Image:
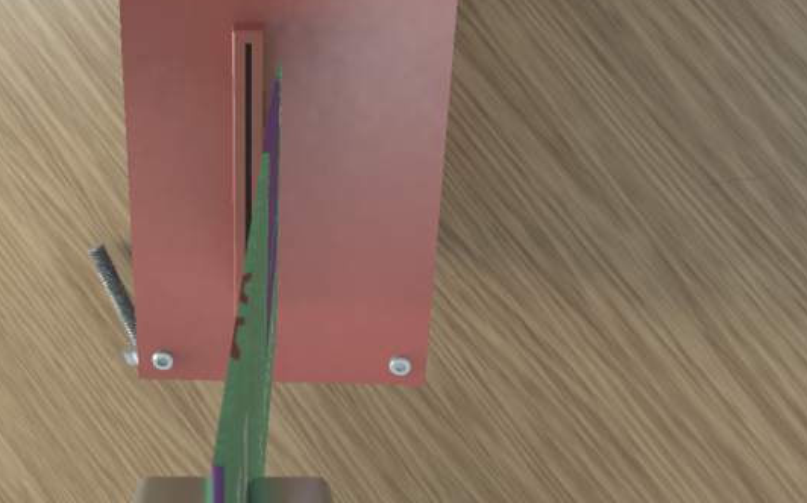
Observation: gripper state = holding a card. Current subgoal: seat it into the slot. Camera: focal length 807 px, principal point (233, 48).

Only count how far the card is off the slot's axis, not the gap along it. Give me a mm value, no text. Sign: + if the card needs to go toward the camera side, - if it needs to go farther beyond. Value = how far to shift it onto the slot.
3.2

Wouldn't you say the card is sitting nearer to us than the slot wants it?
No

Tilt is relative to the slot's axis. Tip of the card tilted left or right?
Right

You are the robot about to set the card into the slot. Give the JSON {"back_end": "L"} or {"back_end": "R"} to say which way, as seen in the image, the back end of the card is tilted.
{"back_end": "L"}

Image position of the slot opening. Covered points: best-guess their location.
(248, 183)

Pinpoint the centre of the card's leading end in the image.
(276, 203)

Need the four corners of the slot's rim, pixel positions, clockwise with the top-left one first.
(244, 48), (252, 48), (251, 303), (244, 303)

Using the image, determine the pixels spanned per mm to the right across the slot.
5.4

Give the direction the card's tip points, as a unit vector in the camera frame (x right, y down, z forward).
[0.11, -0.32, 0.94]

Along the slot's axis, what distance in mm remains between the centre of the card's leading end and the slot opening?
1.7 mm

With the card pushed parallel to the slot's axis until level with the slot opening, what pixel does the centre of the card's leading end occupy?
(276, 199)

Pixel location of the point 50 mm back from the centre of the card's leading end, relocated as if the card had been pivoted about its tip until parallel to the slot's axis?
(281, 403)

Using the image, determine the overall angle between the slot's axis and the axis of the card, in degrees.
3.8°
